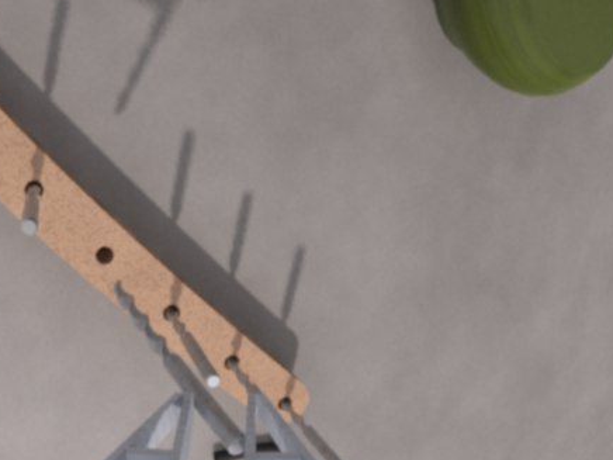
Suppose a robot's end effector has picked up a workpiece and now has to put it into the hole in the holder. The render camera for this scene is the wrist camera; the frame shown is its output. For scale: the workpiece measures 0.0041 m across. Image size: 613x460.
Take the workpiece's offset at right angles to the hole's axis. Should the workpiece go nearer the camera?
No
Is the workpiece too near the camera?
Yes
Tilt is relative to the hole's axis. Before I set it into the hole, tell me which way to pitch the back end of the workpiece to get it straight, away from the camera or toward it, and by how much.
Toward the camera by 11°
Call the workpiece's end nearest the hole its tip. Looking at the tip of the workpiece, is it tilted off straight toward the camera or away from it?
Toward
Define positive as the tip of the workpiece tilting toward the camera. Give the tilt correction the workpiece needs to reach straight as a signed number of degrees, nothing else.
-11
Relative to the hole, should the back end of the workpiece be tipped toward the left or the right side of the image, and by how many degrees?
Toward the left side, 8 degrees
